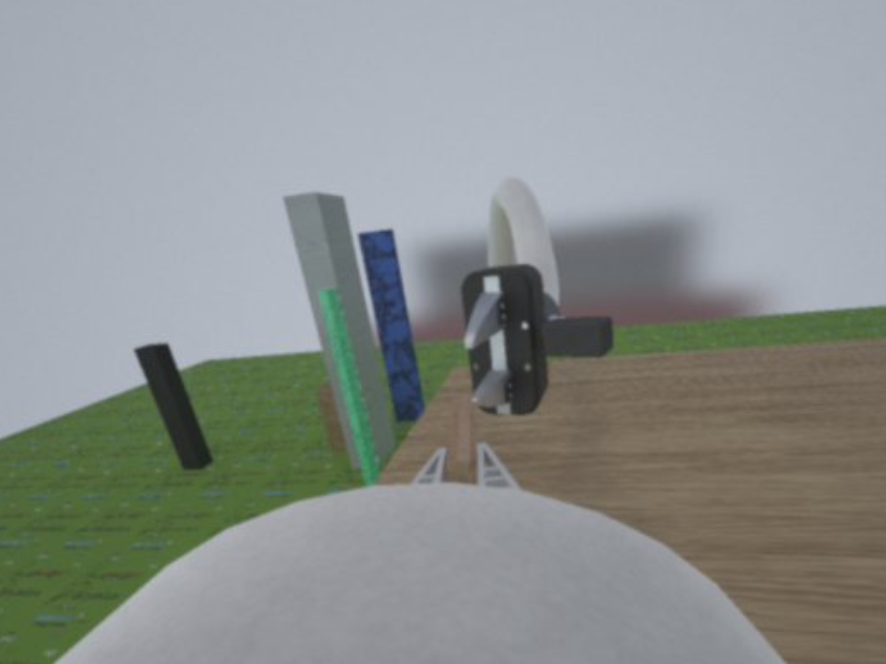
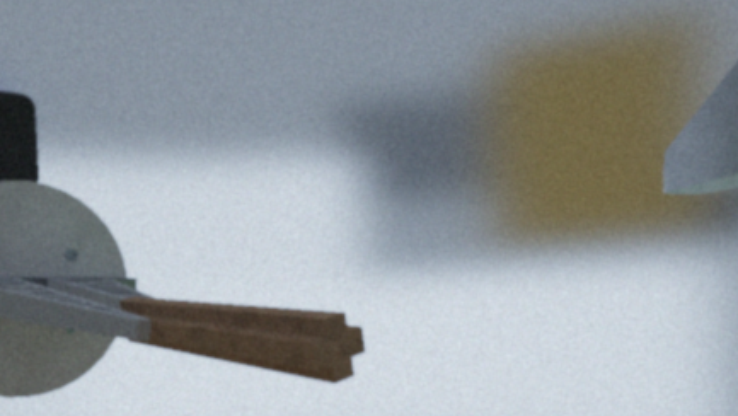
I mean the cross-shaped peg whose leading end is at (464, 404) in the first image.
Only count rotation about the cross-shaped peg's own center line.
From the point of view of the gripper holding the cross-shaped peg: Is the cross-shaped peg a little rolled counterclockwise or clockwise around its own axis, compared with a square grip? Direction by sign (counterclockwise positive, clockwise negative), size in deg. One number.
-13

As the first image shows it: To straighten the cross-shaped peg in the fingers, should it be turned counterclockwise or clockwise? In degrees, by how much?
13 deg counterclockwise

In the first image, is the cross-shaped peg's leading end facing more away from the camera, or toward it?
away
